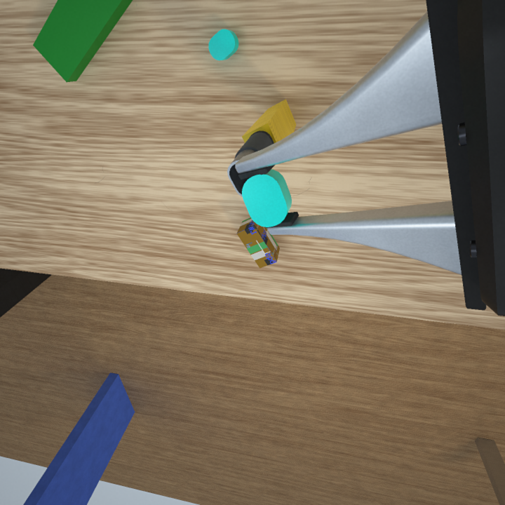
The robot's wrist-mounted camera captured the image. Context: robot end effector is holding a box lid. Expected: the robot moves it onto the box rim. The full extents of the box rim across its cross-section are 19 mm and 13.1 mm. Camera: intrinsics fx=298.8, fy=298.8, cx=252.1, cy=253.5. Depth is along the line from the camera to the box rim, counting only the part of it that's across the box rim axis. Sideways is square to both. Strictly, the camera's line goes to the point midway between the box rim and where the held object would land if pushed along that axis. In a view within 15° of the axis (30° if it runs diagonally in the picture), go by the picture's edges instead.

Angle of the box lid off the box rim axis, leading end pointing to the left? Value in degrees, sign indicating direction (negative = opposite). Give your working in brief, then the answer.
Leading end at [271, 194]
10 mm back along its center line: [266, 199]
If it were straight, that would be at [267, 202]
The difference has a component of 3.0 px to the left
At about 2.24 px/mm, that's 3.0 / 2.24 = 1.3 mm
Its back end leans asin(1.3 / 10) = 7° that way, so its leading end points to the right
Answer: -7
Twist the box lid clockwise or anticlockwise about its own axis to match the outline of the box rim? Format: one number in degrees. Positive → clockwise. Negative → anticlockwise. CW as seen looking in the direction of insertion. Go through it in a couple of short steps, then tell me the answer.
Across its leading end, its midline runs from [261, 170] to [279, 216]
Matched to the box rim, that would run from [260, 170] to [280, 216]
So it's rolled about 2° clockwise
Answer: -2
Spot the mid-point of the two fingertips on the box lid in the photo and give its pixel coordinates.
[256, 198]
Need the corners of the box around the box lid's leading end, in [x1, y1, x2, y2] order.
[250, 168, 292, 217]
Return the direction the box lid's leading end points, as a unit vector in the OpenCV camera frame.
[0.27, -0.41, 0.87]
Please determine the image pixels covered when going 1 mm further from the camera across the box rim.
2.0
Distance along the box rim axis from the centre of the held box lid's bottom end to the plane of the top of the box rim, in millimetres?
2.6 mm
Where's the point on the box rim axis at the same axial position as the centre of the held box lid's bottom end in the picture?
[242, 181]
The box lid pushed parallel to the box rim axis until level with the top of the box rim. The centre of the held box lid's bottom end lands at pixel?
[271, 192]
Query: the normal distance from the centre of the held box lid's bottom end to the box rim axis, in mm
14.6
